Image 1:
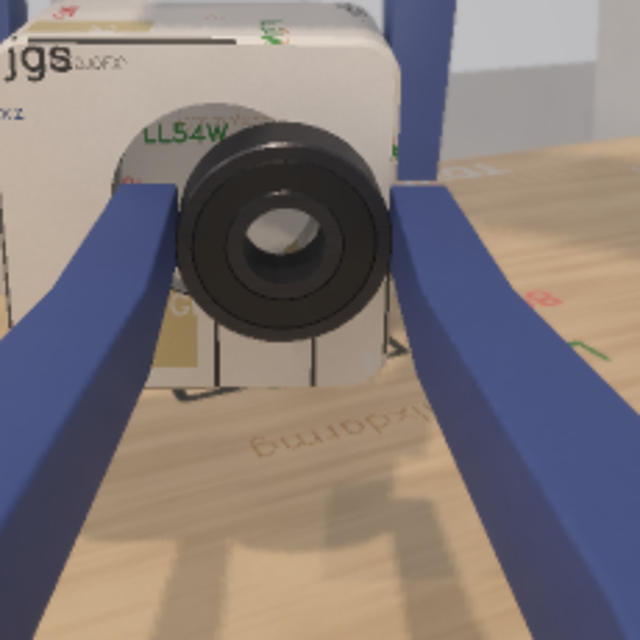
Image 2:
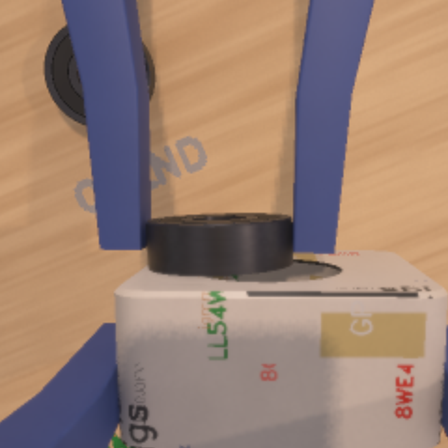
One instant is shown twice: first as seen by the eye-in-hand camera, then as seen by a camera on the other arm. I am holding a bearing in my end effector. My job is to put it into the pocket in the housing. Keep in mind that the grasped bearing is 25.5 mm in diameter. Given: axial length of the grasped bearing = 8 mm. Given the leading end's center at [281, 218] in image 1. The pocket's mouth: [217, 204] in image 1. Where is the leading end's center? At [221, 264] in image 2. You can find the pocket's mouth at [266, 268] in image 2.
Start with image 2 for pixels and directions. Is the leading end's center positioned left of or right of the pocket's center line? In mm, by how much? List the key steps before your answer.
Leading end at [221, 264], pocket at [266, 268]
Gap along the axis ≈ 0.5 mm
Pushed straight in, it lands at [221, 267]
Its miss has a component of 45.3 px left
Scale that way ≈ 5.69 px/mm
Offset = 45.3 / 5.69 = 8.0 mm
=> 8.0 mm left

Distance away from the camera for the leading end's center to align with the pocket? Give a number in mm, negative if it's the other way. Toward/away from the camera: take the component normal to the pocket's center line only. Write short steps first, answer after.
Image 2: leading end at [221, 264], pocket at [266, 268]
Image 1: leading end at [281, 218], pocket at [217, 204]
Let g be the gap along the axis, d the offset away from image 2's camera, and s the offset to the right in image 2
s ≈ -8.0 mm
In image 2 it looks 0.8 mm out along the axis: 0.99 g + 0.16 d + 0.01 s = 0.8
In image 1 it looks 0.7 mm out along the axis: 0.39 g + 0.9 d + 0.18 s = 0.7
Solving: g = 0.5 mm, d = 2.1 mm
=> -2.1

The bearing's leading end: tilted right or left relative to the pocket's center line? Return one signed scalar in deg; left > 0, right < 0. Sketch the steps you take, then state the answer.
Leading end at [221, 264]
10 mm back along its center line: [219, 207]
If it were straight, that would be at [220, 207]
The difference has a component of 1.7 px left
At about 5.75 px/mm, that's 1.7 / 5.75 = 0.3 mm
Its back end leans asin(0.3 / 10) = 2° that way, so its leading end points right
=> -2
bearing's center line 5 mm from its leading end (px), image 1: [283, 235]
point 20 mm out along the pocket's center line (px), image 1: [206, 279]
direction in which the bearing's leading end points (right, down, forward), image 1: [-0.06, -0.29, 0.95]
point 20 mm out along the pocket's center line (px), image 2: [266, 152]
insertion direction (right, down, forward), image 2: [-0.01, 0.98, 0.17]
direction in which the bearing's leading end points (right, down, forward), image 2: [0.02, 0.98, 0.17]
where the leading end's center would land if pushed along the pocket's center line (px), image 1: [281, 217]

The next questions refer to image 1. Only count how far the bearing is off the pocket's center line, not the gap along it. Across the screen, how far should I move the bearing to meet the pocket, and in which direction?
8.1 mm to the left

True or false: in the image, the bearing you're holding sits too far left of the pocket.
False
